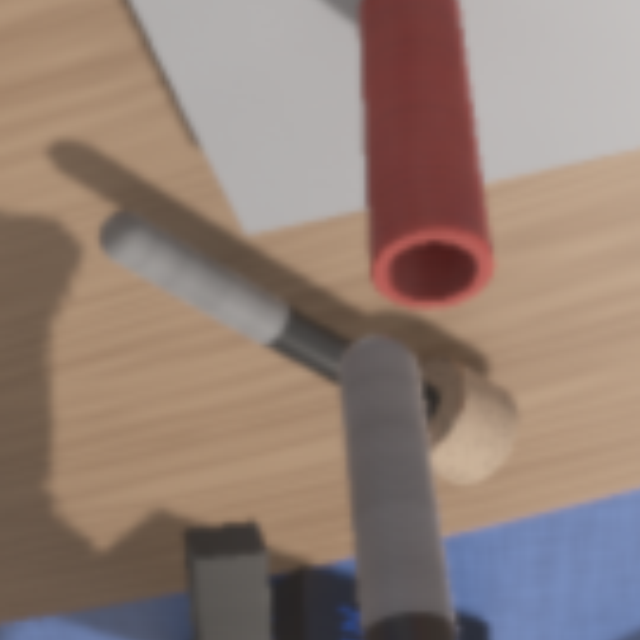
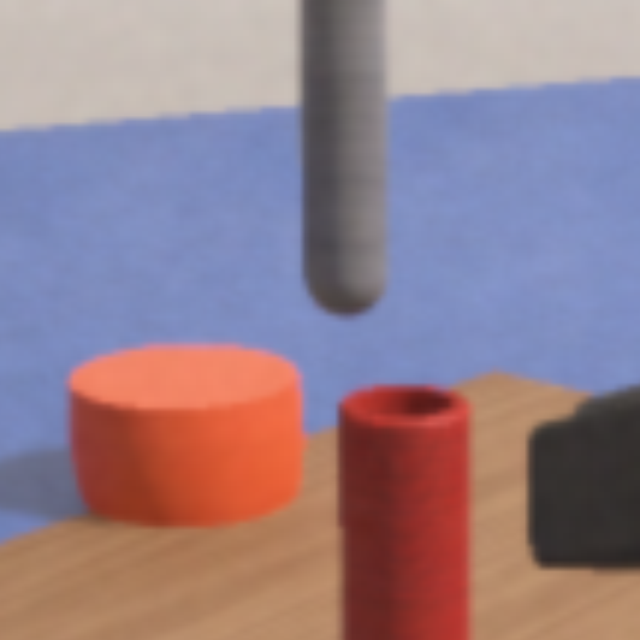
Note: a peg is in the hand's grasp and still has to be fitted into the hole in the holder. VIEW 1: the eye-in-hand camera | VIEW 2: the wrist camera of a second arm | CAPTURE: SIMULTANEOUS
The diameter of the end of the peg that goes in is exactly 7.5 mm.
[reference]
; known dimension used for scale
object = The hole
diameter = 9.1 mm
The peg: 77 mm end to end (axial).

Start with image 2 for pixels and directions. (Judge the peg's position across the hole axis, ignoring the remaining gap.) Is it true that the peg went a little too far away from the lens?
No

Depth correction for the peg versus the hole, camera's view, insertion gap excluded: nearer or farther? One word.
farther

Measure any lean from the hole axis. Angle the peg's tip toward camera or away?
away
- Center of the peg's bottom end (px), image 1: [375, 346]
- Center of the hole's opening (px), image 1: [432, 272]
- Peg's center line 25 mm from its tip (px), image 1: [401, 570]
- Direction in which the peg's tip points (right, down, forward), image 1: [-0.16, -0.60, 0.78]
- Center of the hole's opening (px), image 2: [404, 402]
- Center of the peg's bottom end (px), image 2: [346, 315]
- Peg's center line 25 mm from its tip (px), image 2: [344, 14]
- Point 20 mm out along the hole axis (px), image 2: [402, 180]
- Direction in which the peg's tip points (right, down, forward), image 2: [-0.03, 0.93, 0.36]
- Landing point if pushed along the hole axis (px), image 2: [348, 413]
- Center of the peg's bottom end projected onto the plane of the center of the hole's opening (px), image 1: [371, 276]

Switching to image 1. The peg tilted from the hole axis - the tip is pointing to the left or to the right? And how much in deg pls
Left, 2 degrees

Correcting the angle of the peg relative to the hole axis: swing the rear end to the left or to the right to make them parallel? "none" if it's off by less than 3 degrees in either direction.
none

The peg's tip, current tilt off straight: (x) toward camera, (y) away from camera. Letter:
y

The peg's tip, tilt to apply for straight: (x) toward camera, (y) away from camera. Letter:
x
